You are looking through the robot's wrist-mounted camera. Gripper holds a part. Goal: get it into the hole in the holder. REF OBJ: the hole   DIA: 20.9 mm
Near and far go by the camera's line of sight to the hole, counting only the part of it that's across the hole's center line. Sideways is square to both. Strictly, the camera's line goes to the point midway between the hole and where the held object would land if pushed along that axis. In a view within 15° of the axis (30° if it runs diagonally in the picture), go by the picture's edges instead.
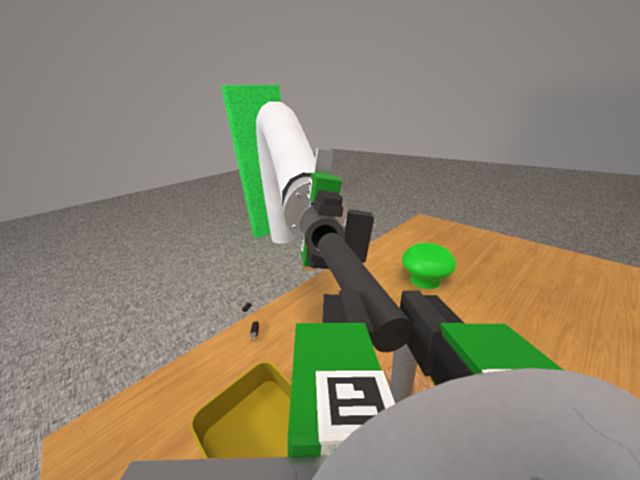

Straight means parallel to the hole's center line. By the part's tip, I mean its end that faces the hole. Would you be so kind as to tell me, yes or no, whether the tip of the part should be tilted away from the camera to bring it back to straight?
Yes
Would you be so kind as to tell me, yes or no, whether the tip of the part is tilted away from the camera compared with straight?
No
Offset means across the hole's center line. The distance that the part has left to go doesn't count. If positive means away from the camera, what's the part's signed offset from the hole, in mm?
-2.0 mm
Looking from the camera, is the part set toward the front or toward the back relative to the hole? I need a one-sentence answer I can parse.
It is set toward the front.
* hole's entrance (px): (325, 238)
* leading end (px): (330, 245)
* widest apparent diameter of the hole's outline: 27 px
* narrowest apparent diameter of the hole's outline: 25 px
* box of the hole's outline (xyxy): [311, 225, 338, 250]
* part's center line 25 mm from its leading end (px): (342, 262)
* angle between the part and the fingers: 15.0°
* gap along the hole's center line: 20.7 mm
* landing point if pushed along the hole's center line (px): (325, 235)
